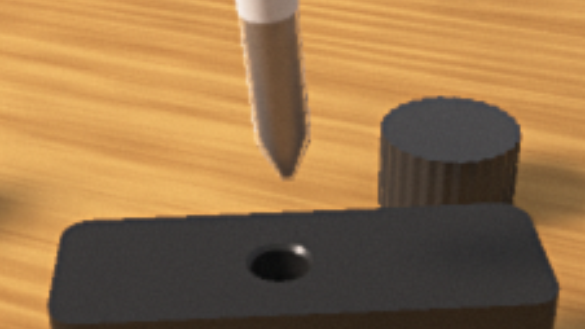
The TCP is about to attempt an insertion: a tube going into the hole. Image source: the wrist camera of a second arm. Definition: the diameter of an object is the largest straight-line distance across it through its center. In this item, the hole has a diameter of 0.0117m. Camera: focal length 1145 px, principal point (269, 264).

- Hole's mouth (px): (279, 261)
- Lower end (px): (287, 177)
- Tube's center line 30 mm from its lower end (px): (272, 40)
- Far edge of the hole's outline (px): (279, 245)
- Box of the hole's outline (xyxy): [250, 245, 309, 278]
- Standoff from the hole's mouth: 20.9 mm
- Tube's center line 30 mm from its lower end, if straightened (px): (285, 27)
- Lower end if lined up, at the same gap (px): (278, 171)
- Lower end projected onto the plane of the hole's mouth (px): (289, 268)
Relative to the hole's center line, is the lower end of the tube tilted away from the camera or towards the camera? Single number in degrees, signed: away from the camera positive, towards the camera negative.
8
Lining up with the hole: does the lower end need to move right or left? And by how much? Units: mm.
Left, 1.8 mm
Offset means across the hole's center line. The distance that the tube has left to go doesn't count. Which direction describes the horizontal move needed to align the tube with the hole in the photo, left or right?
Left
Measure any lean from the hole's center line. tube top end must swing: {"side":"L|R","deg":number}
{"side":"R","deg":5}
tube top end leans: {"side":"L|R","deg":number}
{"side":"L","deg":5}
